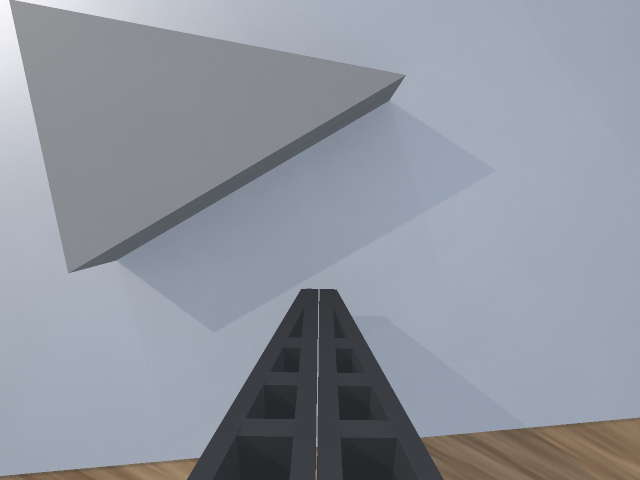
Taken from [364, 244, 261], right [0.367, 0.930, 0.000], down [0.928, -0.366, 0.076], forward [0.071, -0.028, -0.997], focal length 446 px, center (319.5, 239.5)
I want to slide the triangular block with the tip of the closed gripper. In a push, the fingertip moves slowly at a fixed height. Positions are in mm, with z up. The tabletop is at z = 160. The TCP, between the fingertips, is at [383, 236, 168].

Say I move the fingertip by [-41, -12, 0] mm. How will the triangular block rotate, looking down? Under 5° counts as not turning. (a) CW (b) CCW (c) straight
c

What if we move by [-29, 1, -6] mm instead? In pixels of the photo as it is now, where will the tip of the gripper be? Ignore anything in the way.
[272, 177]
